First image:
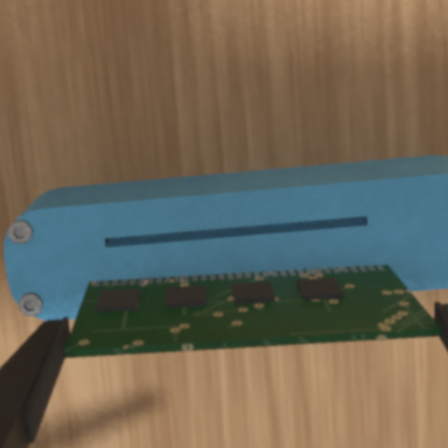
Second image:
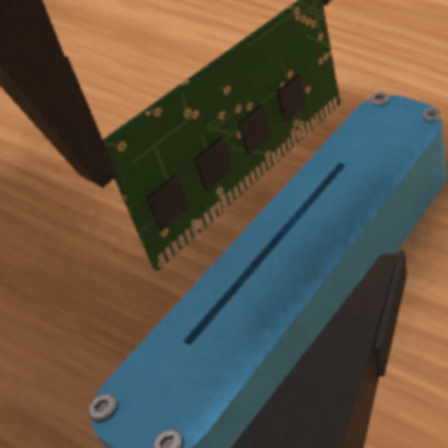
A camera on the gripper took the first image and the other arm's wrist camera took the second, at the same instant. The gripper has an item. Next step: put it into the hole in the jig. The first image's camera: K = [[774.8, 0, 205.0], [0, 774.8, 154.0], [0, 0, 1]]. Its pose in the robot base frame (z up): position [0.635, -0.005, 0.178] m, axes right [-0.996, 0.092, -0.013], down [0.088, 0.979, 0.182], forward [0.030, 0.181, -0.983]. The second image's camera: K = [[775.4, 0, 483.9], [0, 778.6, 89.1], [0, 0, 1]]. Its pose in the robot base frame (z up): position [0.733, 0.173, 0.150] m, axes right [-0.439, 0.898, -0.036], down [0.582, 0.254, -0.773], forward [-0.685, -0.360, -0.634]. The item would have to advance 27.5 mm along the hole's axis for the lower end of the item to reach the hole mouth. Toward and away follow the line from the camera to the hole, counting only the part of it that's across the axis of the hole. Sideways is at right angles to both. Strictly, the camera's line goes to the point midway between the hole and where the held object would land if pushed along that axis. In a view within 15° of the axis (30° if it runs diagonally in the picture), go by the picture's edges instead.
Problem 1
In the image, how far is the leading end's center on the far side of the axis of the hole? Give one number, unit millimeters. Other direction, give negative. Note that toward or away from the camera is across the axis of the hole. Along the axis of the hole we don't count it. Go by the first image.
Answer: 2.4

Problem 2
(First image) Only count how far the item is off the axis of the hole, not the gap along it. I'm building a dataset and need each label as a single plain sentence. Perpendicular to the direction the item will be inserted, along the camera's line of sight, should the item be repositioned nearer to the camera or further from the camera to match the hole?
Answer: It should be repositioned nearer to the camera.

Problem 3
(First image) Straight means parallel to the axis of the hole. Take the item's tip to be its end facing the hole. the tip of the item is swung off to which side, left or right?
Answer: left

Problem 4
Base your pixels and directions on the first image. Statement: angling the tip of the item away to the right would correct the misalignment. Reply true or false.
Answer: true

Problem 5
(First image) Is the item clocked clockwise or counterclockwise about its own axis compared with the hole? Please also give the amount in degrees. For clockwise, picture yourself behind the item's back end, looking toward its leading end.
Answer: 2 degrees clockwise
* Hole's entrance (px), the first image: [235, 231]
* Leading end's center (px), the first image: [239, 275]
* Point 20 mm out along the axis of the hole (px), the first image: [237, 255]
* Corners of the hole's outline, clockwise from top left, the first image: [105, 238], [365, 216], [366, 225], [106, 247]
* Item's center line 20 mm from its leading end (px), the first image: [245, 307]
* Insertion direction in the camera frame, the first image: [0.01, -0.18, 0.98]
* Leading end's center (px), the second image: [258, 177]
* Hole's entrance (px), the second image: [273, 243]
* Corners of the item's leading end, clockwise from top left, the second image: [157, 265], [333, 105], [338, 107], [162, 267]
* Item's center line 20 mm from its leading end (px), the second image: [241, 116]
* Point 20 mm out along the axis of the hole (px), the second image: [257, 194]
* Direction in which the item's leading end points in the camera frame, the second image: [0.03, 0.80, 0.60]
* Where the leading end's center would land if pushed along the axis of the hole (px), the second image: [279, 246]
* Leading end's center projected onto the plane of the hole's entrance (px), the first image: [236, 240]

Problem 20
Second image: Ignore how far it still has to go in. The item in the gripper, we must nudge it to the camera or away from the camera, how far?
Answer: Away from the camera, 1.9 mm.

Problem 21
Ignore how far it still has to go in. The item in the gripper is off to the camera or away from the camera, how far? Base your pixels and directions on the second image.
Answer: To the camera, 1.9 mm.
